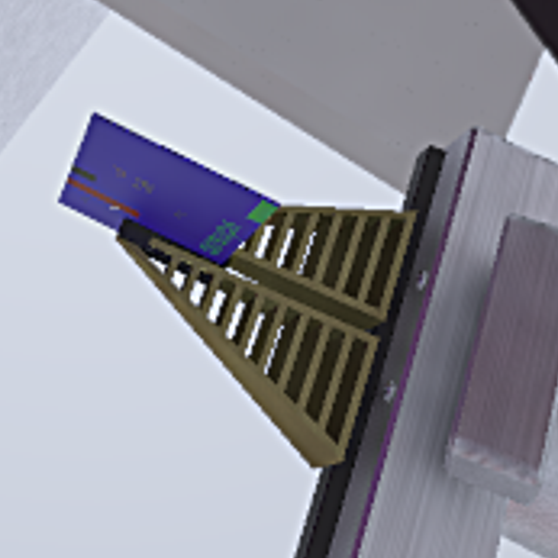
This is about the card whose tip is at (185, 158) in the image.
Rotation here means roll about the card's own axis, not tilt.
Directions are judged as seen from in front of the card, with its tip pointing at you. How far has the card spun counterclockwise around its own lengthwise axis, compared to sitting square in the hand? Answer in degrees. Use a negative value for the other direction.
0

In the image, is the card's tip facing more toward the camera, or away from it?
Toward
